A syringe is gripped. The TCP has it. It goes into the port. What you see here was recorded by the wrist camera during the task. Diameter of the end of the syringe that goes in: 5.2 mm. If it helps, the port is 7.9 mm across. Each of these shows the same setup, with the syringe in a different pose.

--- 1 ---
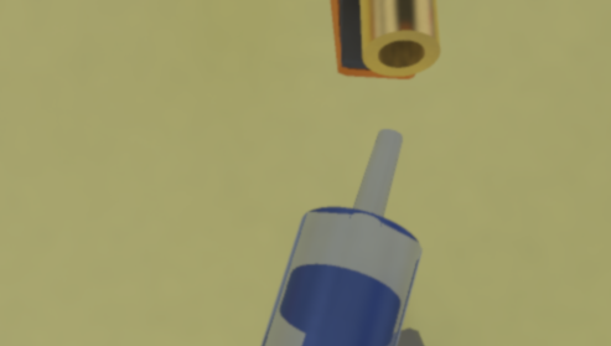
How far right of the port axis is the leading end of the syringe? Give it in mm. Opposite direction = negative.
-2.5

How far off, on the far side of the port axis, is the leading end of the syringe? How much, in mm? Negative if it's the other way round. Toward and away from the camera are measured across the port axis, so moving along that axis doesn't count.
1.7

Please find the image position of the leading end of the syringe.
(390, 136)

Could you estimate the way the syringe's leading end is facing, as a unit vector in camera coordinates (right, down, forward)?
[0.29, -0.89, 0.34]

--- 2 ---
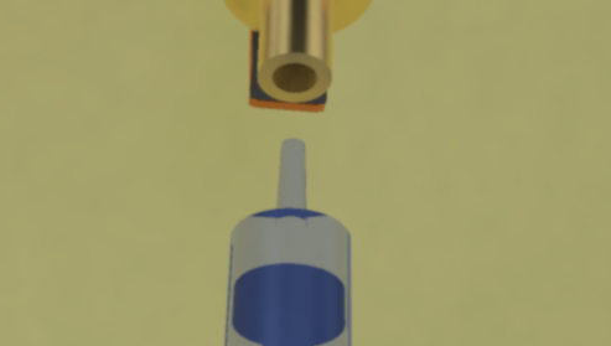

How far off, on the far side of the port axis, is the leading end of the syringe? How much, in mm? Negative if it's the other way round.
4.6

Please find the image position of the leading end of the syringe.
(293, 145)

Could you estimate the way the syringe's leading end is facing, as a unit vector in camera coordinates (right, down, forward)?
[0.04, -0.88, 0.47]

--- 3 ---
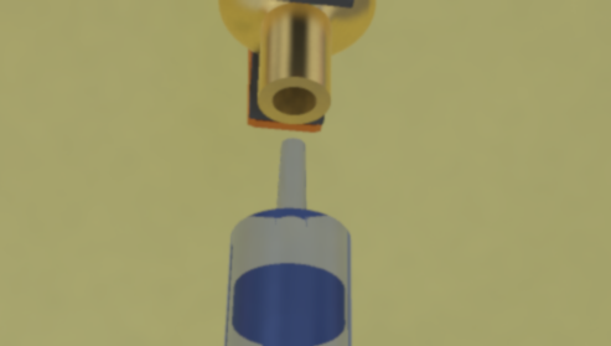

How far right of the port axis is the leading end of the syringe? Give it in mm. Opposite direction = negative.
0.0

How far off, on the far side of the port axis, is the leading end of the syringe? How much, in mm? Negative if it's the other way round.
0.0

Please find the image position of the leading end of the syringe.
(293, 145)

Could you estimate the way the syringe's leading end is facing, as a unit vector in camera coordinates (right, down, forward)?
[0.04, -0.88, 0.47]

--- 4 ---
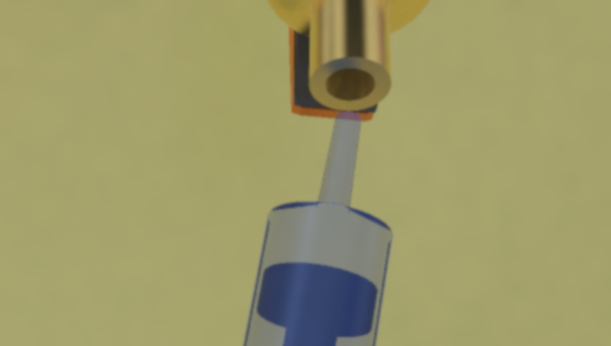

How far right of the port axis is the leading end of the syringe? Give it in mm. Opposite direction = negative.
-0.2

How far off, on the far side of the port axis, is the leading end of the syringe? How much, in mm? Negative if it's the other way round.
4.4

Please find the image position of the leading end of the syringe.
(348, 117)

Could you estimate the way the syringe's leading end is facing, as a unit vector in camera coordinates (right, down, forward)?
[0.18, -0.94, 0.28]

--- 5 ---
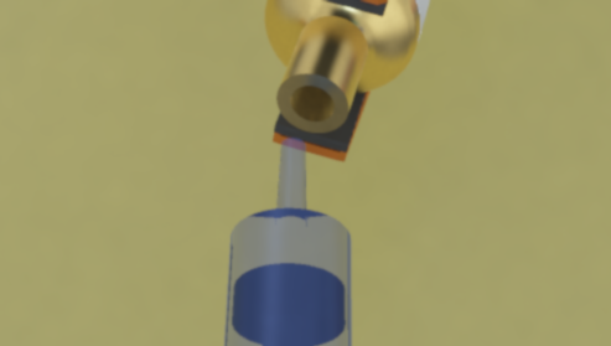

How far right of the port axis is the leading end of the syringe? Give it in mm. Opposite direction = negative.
-0.6

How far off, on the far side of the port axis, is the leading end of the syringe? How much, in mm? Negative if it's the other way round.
2.9

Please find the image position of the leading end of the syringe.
(293, 145)

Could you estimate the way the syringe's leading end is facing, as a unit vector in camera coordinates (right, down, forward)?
[0.04, -0.88, 0.47]

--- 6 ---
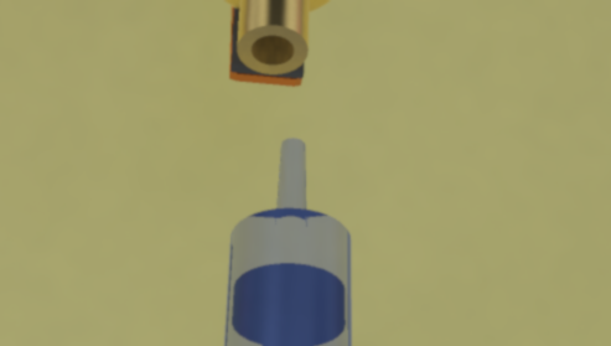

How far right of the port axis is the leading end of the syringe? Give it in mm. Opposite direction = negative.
4.2

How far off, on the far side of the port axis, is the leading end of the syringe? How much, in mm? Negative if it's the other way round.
0.1

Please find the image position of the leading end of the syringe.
(293, 145)

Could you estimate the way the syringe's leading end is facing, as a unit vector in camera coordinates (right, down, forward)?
[0.04, -0.88, 0.47]
